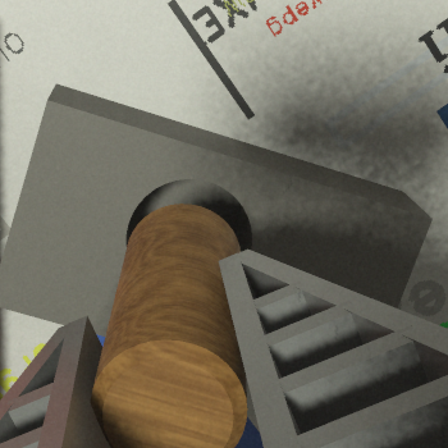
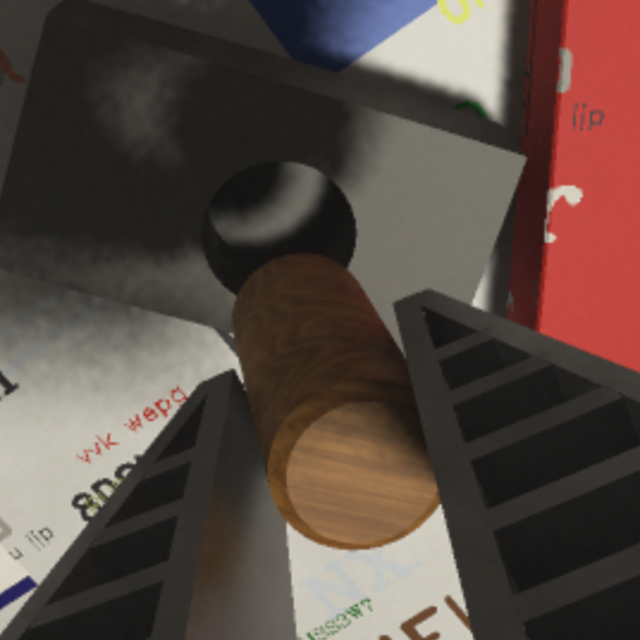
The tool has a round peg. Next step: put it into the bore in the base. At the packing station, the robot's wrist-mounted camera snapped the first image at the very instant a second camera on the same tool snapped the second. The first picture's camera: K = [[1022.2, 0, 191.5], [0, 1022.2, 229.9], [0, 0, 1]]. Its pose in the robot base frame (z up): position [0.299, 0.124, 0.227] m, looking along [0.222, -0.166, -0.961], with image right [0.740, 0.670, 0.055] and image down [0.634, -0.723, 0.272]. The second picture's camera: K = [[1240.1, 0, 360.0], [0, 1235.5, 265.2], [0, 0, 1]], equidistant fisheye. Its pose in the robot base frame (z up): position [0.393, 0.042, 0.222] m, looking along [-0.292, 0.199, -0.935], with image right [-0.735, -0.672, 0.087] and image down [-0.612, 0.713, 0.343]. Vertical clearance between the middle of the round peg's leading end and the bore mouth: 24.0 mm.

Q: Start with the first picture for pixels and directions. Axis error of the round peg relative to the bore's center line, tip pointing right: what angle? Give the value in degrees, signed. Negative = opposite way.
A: 6

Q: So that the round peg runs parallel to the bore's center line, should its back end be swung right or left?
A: right

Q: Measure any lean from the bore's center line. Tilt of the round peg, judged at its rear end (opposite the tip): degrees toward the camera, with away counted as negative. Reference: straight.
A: -4°

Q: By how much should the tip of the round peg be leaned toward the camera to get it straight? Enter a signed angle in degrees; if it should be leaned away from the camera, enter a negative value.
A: -4°

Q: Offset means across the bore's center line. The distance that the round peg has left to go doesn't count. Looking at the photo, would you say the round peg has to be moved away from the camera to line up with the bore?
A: Yes

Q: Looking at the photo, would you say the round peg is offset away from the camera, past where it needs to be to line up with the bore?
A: No
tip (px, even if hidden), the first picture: (183, 254)
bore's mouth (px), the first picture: (189, 240)
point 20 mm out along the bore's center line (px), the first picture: (195, 271)
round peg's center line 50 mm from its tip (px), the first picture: (170, 394)
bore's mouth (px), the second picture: (279, 235)
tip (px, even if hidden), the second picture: (299, 316)
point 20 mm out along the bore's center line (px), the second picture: (282, 278)
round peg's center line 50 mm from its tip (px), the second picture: (355, 452)
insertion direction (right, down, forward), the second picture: [-0.09, -0.34, 0.94]
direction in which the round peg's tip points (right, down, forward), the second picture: [-0.17, -0.26, 0.95]
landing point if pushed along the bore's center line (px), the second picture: (293, 261)
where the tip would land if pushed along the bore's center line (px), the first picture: (178, 219)
